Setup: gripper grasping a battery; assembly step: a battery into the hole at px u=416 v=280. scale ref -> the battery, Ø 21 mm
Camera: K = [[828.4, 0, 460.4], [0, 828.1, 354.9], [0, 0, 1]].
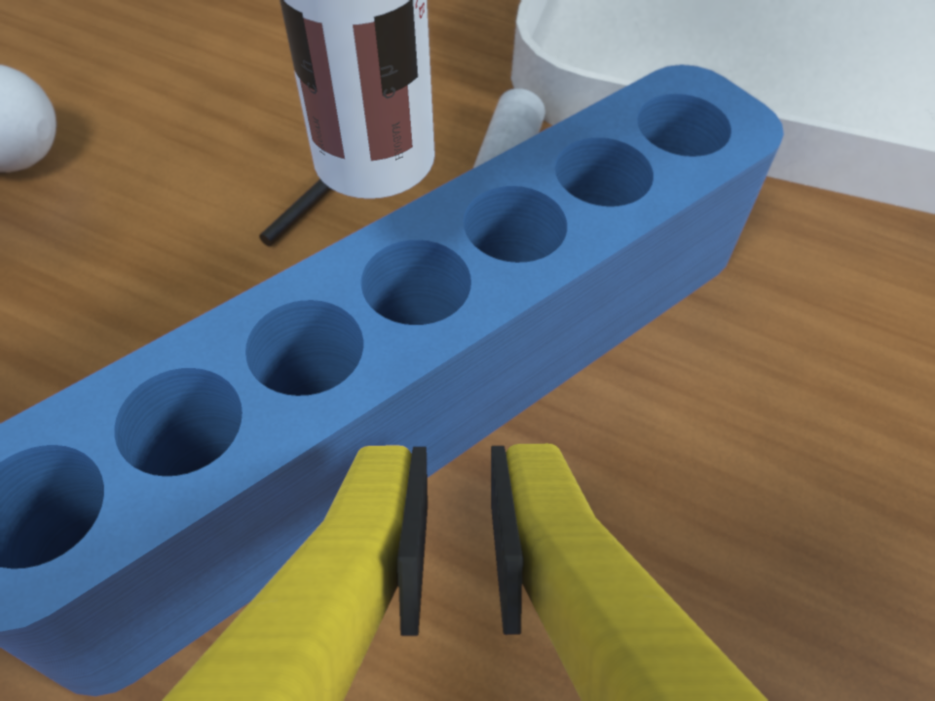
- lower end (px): (374, 156)
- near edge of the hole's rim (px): (419, 325)
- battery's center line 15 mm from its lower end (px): (364, 84)
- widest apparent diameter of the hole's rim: 110 px
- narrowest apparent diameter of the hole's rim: 85 px
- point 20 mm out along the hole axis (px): (414, 208)
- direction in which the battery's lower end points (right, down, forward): [0.01, 0.57, 0.82]
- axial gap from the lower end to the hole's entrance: 26.5 mm
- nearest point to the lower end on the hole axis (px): (413, 181)
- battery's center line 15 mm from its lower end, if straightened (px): (368, 85)
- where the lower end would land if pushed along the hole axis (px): (382, 257)

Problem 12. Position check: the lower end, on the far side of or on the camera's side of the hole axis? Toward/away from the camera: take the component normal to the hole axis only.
far side

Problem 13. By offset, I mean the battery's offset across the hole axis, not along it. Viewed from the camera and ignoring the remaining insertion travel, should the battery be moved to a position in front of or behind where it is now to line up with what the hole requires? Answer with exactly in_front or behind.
in_front

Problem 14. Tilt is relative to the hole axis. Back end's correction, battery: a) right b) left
a

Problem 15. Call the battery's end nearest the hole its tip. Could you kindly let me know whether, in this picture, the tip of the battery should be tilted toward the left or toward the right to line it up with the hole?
The tip should be tilted toward the left.
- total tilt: 2 degrees
